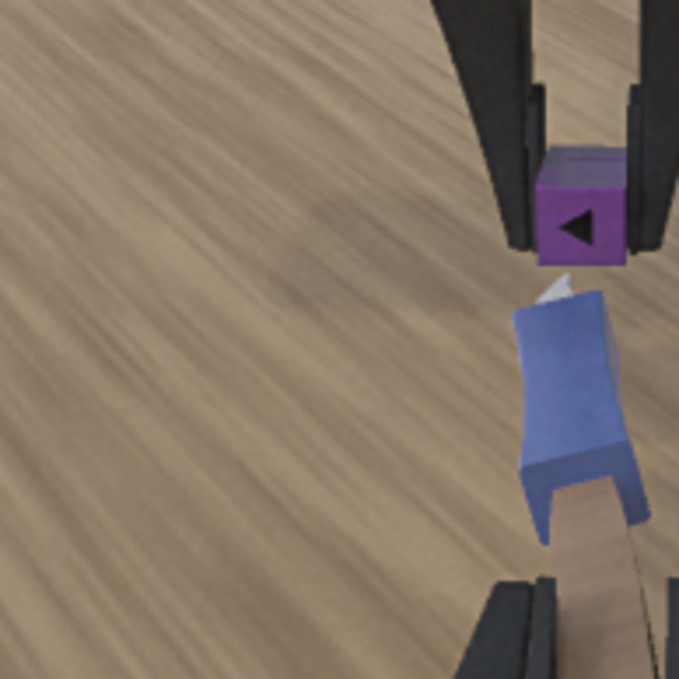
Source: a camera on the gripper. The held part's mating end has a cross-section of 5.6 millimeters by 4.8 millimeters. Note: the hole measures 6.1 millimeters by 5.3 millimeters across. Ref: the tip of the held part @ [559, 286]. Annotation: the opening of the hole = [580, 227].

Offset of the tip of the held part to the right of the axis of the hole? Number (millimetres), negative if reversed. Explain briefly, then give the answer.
Leading end at [559, 286], hole at [580, 227]
Gap along the axis ≈ 24.7 mm
Pushed straight in, it lands at [572, 227]
Its miss has a component of 7.9 px to the left
Scale that way ≈ 6.77 px/mm
Offset = 7.9 / 6.77 = 1.2 mm
Final answer: -1.2
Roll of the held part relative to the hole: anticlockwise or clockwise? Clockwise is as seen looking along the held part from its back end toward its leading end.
anticlockwise
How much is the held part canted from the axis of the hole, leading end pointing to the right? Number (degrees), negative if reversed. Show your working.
Leading end at [559, 286]
50 mm back along its center line: [584, 484]
If it were straight, that would be at [521, 464]
The difference has a component of 65.6 px to the right
At about 10.06 px/mm, that's 65.6 / 10.06 = 6.5 mm
Its back end leans asin(6.5 / 50) = 7° that way, so its leading end points to the left
Final answer: -7
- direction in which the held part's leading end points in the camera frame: [-0.11, -0.38, 0.92]
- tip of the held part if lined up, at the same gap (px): [569, 286]
